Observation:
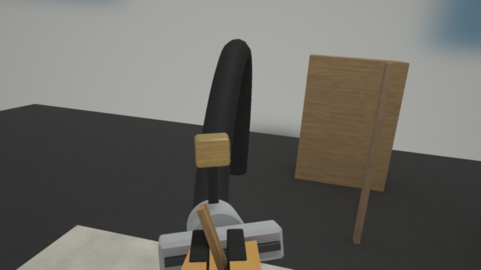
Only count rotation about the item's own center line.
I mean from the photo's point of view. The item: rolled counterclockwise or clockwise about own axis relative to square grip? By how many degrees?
counterclockwise, 20°
